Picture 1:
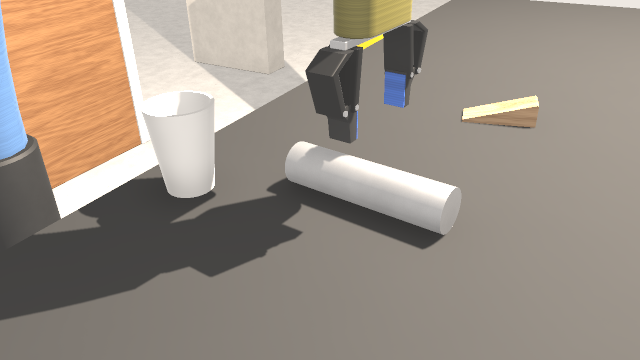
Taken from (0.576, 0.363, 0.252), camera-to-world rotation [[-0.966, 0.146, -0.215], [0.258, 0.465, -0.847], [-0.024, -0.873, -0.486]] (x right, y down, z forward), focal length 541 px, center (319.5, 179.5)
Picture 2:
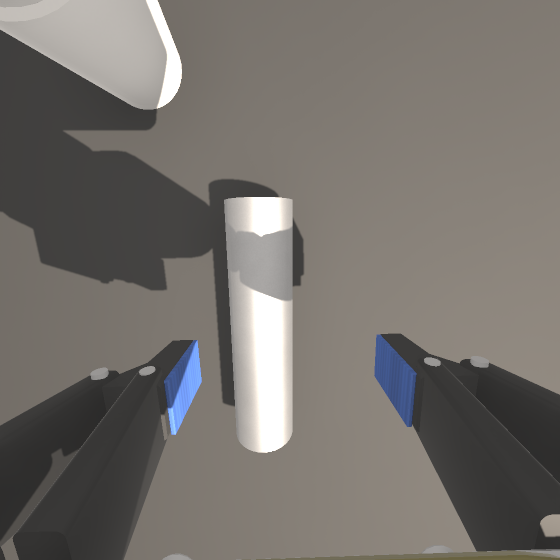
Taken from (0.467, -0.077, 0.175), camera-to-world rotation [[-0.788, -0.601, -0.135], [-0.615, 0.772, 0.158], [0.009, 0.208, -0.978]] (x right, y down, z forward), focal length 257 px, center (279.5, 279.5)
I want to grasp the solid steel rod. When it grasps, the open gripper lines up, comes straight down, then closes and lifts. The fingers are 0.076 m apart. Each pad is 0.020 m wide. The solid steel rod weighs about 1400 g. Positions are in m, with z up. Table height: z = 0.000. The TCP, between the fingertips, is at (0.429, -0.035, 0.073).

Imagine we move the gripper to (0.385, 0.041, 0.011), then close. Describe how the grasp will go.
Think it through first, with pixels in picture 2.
Open fingertips: (216, 423) and (318, 420)
Their height above the table: 0.011 m
Way in: clear.
The fingers overlap it by 0.029 m from their tips.
Width at the pads: 0.038 m
Once gripped, the pads press on it head-on.
Weight: about 1400 g
Center of mass: (261, 325), 0.076 m horizontally from the middle of where it's gripped
That's more twist than the pads can resist.
Answer: It swings in the fingers, since they grip too far from its center of mass.

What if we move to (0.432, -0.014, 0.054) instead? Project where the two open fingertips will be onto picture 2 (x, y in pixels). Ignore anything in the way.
(182, 368) and (329, 363)

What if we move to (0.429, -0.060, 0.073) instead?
(233, 318) and (414, 312)

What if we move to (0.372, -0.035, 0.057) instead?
(298, 405) and (443, 401)

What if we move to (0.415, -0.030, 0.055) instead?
(226, 365) and (374, 360)
